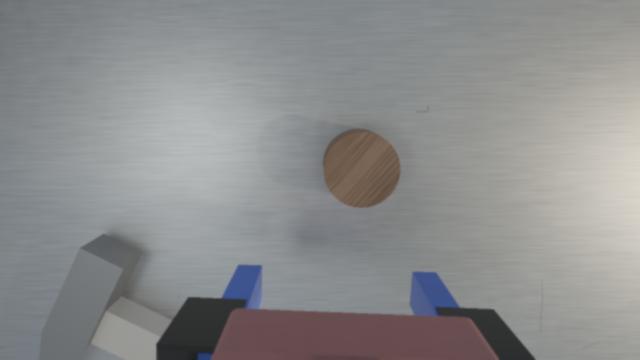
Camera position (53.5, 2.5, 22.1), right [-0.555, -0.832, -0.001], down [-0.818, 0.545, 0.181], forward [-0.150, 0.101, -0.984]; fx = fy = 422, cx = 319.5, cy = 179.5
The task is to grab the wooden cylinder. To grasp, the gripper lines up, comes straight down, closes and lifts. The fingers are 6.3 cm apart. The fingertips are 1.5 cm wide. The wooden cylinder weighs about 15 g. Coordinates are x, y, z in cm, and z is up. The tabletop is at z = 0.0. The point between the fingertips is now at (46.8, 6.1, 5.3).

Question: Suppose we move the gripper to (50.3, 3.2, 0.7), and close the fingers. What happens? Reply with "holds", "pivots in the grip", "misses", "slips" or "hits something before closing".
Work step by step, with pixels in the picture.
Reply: Open fingertips: (282, 161) and (405, 166)
Their height above the table: 0.7 cm
Way in: clear.
The fingers overlap it by 1.7 cm from their tips.
Width at the pads: 3.5 cm
Once gripped, the pads press on it head-on.
Weight: about 15 g
Center of mass: (359, 166), 0.0 cm horizontally from the middle of where it's gripped
The pads can hold that.
Answer: holds

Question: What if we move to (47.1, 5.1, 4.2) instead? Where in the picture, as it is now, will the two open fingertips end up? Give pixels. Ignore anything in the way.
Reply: (279, 255) and (421, 260)

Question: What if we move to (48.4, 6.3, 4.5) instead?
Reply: (241, 247) and (385, 253)

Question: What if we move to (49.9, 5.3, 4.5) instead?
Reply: (240, 207) and (386, 213)

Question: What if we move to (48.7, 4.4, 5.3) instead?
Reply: (270, 224) and (422, 231)

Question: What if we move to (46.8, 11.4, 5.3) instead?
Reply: (162, 344) and (307, 350)

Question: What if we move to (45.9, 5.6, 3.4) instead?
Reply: (287, 274) and (421, 279)

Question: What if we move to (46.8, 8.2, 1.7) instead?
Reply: (238, 273) and (361, 278)
